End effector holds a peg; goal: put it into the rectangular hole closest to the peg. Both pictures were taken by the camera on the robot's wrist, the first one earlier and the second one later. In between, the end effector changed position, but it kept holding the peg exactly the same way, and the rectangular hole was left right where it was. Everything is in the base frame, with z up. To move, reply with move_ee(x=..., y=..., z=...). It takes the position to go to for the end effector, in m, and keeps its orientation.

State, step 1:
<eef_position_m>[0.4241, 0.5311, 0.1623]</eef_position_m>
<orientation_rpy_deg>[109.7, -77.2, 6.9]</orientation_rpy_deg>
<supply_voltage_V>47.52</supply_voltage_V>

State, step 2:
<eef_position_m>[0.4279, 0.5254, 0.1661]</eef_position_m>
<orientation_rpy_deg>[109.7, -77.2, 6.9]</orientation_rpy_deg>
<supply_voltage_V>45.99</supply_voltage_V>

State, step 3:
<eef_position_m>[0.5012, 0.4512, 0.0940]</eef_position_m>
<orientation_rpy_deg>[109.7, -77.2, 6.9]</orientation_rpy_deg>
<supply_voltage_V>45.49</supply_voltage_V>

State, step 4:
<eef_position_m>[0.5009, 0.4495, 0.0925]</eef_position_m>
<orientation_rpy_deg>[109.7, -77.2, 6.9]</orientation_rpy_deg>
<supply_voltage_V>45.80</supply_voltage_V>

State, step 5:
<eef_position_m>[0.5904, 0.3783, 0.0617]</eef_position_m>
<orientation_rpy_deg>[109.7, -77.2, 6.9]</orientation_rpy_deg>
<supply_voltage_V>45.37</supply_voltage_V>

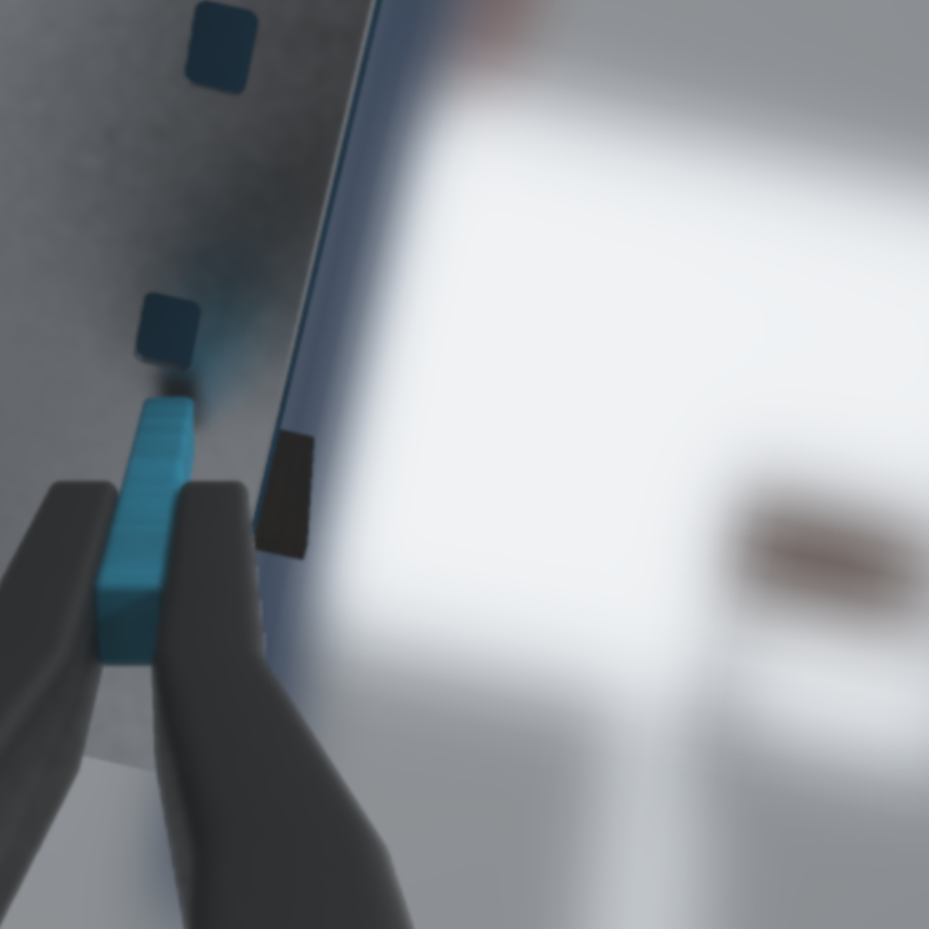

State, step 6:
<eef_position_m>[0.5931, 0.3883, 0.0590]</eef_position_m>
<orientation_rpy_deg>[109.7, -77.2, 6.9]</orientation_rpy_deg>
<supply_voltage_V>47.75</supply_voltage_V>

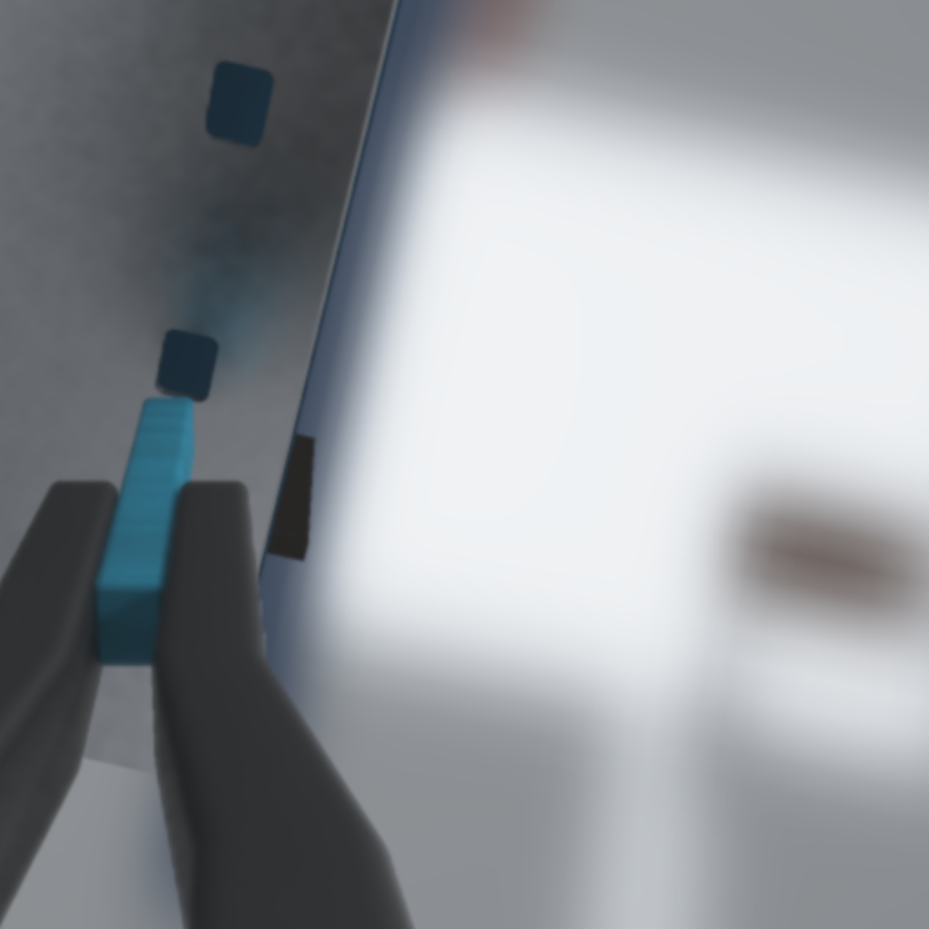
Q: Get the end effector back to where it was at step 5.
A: move_ee(x=0.5904, y=0.3783, z=0.0617)
